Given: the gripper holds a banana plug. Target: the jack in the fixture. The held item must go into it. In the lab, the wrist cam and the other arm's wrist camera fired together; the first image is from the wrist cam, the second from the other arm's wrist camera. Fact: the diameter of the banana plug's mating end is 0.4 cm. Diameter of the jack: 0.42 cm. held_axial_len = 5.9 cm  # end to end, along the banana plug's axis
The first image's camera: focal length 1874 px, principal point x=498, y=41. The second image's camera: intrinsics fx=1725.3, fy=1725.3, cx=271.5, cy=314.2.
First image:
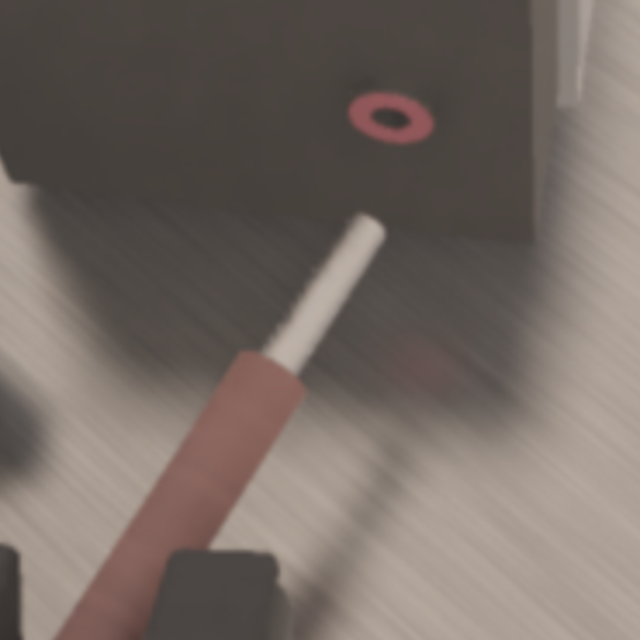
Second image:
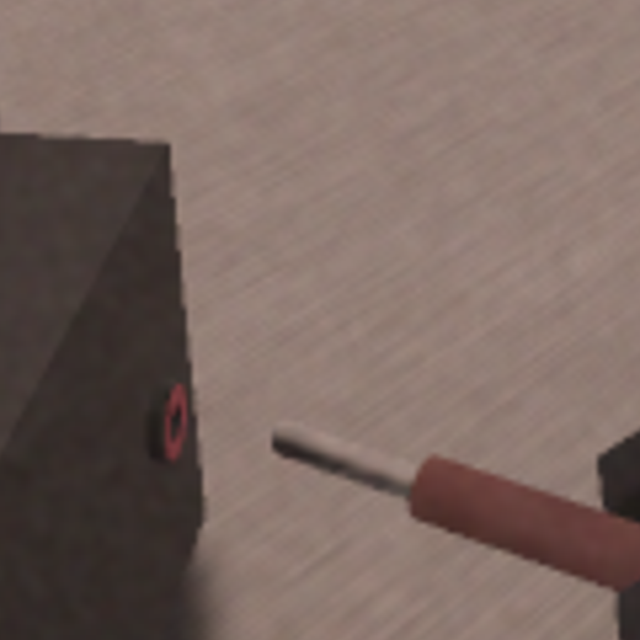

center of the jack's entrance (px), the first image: x=390, y=118
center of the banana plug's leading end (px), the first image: x=370, y=221
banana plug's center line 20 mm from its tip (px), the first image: x=261, y=392
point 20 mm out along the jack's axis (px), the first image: x=353, y=295
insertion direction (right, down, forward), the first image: [0.15, -0.81, 0.57]
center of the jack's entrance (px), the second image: x=175, y=422
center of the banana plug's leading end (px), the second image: x=278, y=436
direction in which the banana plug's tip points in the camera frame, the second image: [-0.85, -0.26, 0.45]
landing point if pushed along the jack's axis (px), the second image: x=176, y=426
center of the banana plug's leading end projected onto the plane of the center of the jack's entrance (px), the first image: x=391, y=121
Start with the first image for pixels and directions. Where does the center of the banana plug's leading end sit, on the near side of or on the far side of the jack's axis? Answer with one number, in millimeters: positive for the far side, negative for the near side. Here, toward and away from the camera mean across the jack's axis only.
0.6
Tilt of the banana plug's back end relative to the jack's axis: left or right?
left
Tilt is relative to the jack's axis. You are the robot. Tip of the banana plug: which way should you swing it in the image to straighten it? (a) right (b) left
b
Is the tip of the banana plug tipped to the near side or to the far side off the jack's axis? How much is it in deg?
4.3° to the near side
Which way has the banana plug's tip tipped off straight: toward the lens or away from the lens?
Toward the lens, by 4.3°.
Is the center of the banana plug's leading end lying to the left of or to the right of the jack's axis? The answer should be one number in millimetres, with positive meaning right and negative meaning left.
0.1
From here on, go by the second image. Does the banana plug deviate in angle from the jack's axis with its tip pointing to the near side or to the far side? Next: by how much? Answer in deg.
15.0° to the far side
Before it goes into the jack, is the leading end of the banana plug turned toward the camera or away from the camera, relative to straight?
away
